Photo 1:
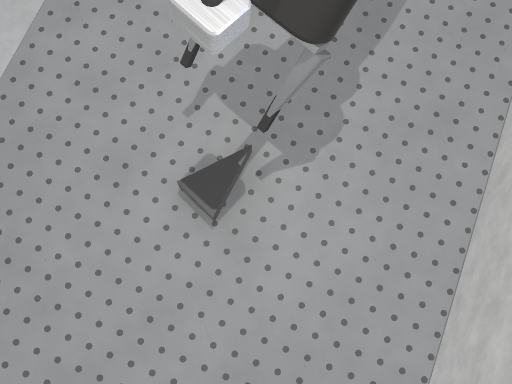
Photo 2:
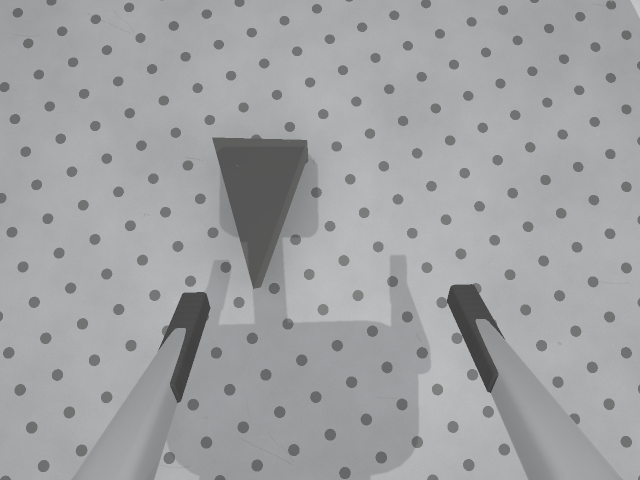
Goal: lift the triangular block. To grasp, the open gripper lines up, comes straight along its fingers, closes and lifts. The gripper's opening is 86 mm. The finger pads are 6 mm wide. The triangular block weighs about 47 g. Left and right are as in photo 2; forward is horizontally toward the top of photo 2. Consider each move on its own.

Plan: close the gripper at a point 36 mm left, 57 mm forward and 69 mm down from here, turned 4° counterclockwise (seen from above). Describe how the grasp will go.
It's held firmly, and lifts cleanly.

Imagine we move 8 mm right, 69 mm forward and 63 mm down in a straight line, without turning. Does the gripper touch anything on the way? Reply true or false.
true

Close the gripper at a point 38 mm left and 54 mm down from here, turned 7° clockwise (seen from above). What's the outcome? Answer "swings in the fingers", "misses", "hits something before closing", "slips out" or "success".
misses
